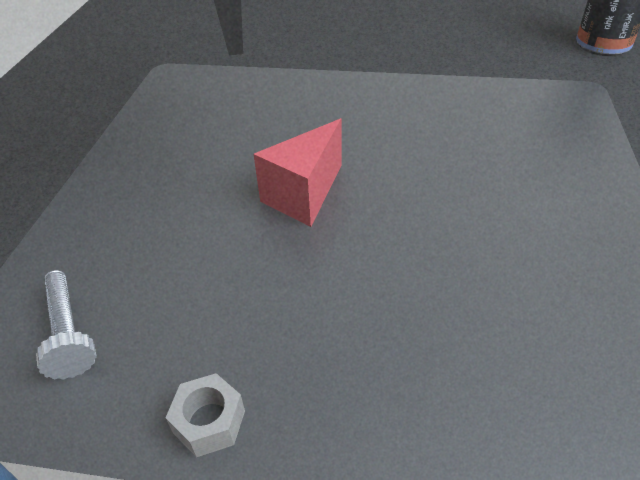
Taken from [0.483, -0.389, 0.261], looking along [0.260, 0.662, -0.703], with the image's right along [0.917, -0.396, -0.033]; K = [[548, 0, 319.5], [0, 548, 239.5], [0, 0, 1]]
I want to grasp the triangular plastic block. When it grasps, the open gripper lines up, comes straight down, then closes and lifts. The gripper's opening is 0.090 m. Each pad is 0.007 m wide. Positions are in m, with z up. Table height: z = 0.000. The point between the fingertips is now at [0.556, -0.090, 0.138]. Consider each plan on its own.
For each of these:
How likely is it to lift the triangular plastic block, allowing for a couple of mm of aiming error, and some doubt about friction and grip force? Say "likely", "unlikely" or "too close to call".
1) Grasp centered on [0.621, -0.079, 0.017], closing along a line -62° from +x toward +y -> likely
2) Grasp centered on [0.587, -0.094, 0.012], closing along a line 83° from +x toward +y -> likely
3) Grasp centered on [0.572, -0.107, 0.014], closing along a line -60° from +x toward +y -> likely
